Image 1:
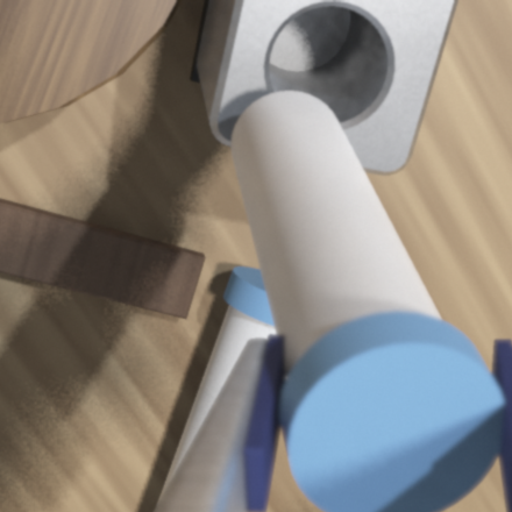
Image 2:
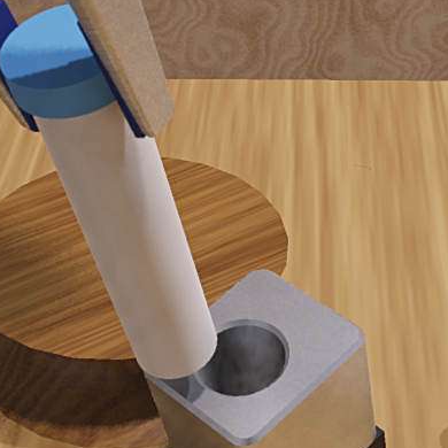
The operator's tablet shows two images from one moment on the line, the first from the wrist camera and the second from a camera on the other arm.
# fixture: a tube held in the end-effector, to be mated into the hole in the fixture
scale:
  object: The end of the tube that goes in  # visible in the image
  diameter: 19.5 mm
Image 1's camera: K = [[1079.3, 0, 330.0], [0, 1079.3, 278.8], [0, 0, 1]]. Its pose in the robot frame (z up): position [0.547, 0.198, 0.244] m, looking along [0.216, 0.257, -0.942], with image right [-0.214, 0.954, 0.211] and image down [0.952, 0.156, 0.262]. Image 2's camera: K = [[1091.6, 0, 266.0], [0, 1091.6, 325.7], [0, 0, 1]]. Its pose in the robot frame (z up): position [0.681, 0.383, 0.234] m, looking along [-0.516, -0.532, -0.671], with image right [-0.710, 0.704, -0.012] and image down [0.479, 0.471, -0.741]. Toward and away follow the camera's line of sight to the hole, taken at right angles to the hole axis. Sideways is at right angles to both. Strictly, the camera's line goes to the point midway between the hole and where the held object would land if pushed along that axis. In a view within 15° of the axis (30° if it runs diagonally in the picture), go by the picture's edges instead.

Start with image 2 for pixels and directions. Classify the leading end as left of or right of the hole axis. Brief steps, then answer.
Leading end at (176, 347), hole at (240, 356)
Gap along the axis ≈ 10.4 mm
Pushed straight in, it lands at (185, 374)
Its miss has a component of 57.4 px left
Scale that way ≈ 4.14 px/mm
Offset = 57.4 / 4.14 = 13.9 mm
Answer: Left
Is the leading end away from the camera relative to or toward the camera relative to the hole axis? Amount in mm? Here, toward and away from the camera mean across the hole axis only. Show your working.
Image 2: leading end at (176, 347), hole at (240, 356)
Image 1: leading end at (286, 142), hole at (330, 68)
Let g be the gap along the axis, d the offset away from image 2's camera, and s the offset to the right in image 2
s ≈ -13.8 mm
In image 2 it looks 5.9 mm out along the axis: 0.64 g + 0.77 d + 0.03 s = 5.9
In image 1 it looks 6.5 mm out along the axis: 0.31 g - 0.93 d - 0.21 s = 6.5
Solving: g = 10.4 mm, d = -0.4 mm
Answer: Toward, 0.4 mm
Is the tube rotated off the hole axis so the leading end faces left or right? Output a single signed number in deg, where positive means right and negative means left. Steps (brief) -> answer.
Leading end at (176, 347)
50 mm back along its center line: (121, 196)
If it were straight, that would be at (125, 190)
The difference has a component of 5.8 px left
At about 5.05 px/mm, that's 5.8 / 5.05 = 1.1 mm
Its rear end leans asin(1.1 / 50) = 1° that way, so its leading end points right
Answer: +1
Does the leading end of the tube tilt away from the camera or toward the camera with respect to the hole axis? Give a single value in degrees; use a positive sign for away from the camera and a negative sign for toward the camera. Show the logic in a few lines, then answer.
If it were straight, the tube would be seen about 41° from end-on
It's seen about 40° from end-on
Its rear end leans 41 - 40 = 1° toward the camera, so its leading end points away from the camera
Answer: +1
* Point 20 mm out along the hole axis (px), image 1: (350, 100)
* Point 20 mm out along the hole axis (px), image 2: (226, 302)
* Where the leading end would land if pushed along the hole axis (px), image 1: (278, 124)
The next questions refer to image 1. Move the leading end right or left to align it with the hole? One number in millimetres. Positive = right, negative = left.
+13.0
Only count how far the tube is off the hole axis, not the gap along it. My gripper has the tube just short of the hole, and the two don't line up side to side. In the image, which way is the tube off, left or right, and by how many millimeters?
Left, 13.0 mm
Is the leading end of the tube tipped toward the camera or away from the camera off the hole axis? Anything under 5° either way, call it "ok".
ok
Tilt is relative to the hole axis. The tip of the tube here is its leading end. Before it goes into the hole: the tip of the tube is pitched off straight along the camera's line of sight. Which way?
Toward the lens
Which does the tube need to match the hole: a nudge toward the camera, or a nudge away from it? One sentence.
It needs a nudge toward the camera.
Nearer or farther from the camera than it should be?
farther
